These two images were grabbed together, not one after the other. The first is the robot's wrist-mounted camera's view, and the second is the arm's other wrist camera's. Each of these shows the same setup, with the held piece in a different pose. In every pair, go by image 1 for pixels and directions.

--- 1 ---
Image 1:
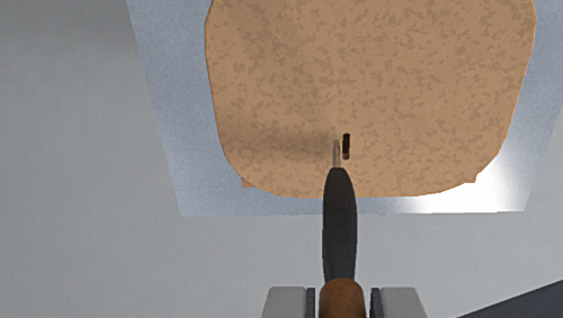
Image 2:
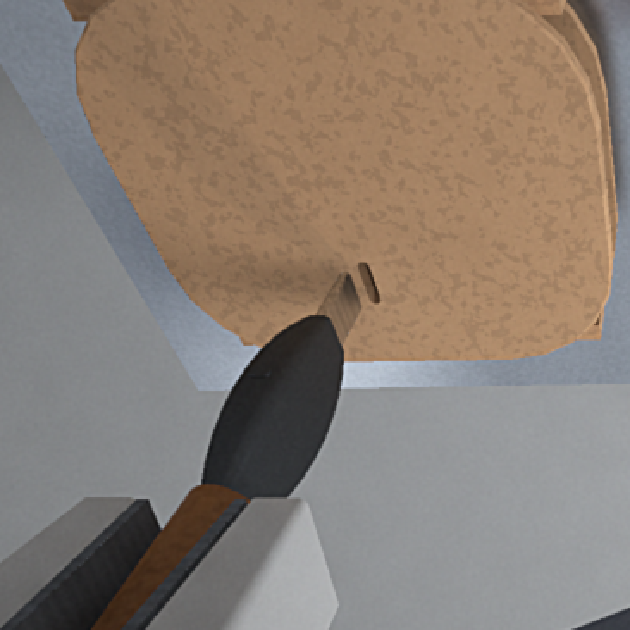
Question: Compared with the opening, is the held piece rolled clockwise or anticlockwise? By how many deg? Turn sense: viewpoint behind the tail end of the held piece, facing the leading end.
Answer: 0°

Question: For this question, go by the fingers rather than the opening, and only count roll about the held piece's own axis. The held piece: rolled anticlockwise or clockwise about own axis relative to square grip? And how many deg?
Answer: 0°

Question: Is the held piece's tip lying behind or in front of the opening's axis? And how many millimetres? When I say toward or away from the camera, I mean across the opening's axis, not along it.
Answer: 0 mm

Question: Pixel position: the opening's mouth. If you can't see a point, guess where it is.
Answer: (346, 146)

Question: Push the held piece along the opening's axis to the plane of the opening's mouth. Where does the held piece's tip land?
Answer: (335, 148)

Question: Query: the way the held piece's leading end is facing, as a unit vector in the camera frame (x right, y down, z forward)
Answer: [0.01, -0.69, 0.72]

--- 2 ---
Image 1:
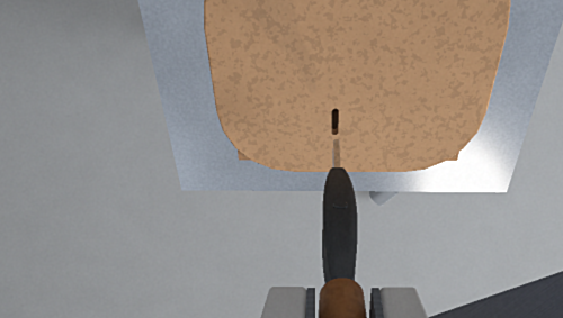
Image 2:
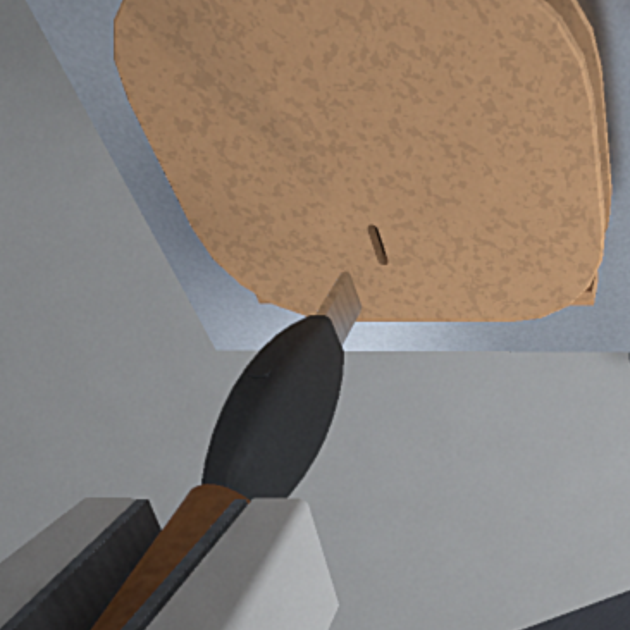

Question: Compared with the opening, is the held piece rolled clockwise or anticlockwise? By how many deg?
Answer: 0°

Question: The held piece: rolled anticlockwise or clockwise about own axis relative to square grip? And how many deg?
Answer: 0°

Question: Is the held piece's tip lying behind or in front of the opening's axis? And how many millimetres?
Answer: 0 mm

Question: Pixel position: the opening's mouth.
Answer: (335, 122)

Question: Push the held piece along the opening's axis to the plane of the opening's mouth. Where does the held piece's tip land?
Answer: (334, 122)

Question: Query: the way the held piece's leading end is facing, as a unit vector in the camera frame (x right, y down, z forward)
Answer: [0.01, -0.69, 0.72]

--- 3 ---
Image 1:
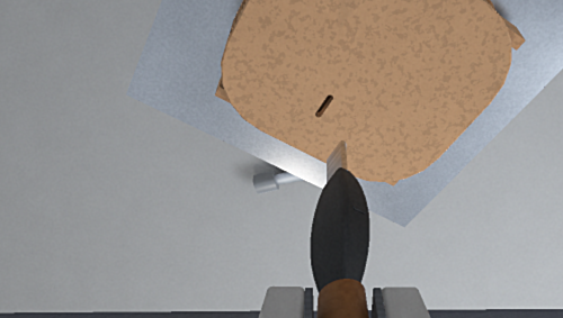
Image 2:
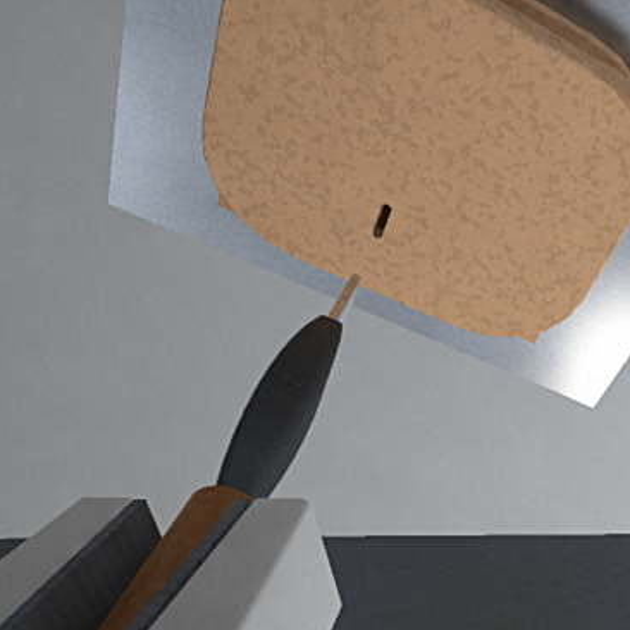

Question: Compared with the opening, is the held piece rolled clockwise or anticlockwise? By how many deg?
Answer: Anticlockwise, 1°

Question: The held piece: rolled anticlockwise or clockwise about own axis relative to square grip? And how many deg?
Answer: Clockwise, 30°

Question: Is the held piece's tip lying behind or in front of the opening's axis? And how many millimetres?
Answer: In front, 1 mm

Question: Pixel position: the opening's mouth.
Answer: (324, 106)

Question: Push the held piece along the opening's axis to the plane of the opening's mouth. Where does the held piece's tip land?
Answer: (334, 102)

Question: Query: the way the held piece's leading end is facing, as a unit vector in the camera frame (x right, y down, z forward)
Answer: [0.01, -0.69, 0.72]

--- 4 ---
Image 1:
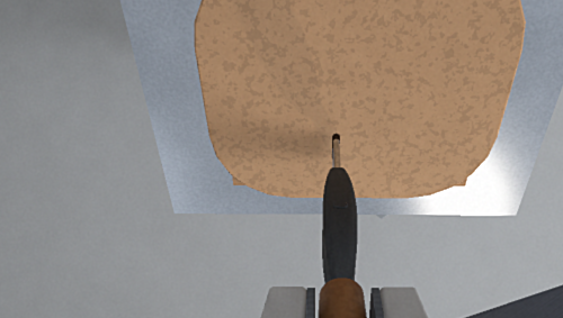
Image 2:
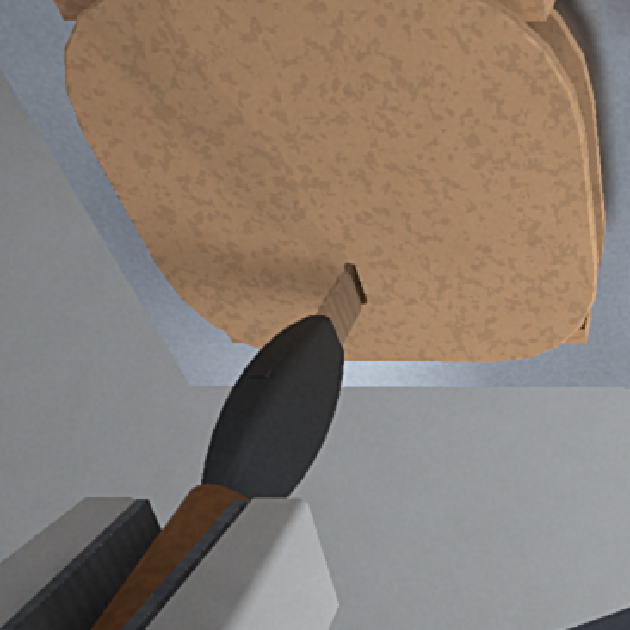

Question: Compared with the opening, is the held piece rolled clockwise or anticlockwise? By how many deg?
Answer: 0°

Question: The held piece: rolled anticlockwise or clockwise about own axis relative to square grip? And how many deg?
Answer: 0°

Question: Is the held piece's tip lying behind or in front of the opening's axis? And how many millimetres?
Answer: 0 mm

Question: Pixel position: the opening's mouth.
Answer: (335, 147)

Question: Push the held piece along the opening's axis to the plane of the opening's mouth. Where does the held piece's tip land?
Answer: (335, 147)

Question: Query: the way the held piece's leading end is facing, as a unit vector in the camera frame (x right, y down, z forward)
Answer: [0.01, -0.69, 0.72]

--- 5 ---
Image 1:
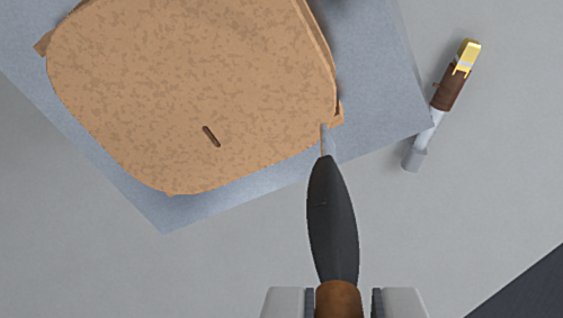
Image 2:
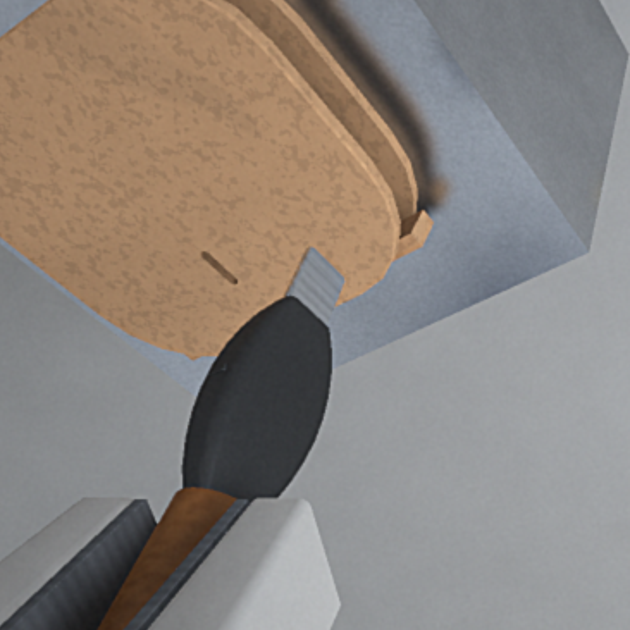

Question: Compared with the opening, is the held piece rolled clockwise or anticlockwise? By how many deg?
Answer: Clockwise, 4°

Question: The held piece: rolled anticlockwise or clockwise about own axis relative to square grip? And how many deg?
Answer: Anticlockwise, 22°

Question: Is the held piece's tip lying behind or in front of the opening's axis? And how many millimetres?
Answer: In front, 20 mm

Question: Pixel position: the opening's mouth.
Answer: (211, 136)

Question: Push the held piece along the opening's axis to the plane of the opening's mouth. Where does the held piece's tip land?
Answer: (326, 88)

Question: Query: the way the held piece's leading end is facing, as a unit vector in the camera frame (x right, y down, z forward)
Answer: [-0.03, -0.76, 0.65]

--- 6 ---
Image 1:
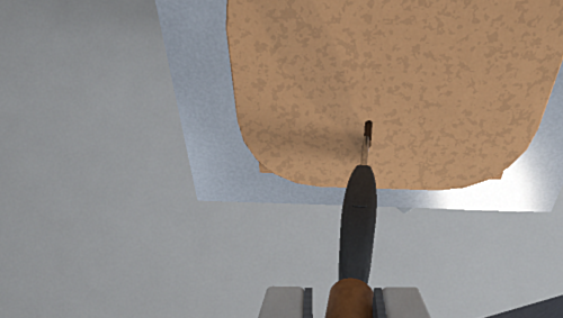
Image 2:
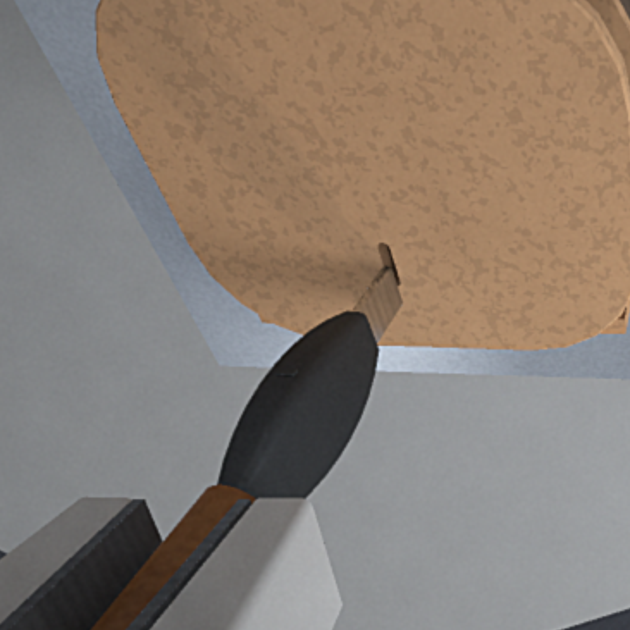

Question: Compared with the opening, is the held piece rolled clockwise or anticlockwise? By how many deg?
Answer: 0°

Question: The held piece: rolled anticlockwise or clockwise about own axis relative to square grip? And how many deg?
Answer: 0°

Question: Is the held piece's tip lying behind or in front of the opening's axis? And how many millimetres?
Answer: Behind, 3 mm

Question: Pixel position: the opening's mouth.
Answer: (367, 134)

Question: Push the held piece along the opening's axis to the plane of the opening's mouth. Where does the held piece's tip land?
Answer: (365, 147)

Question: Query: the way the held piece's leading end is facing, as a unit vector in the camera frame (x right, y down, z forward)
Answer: [0.12, -0.70, 0.70]
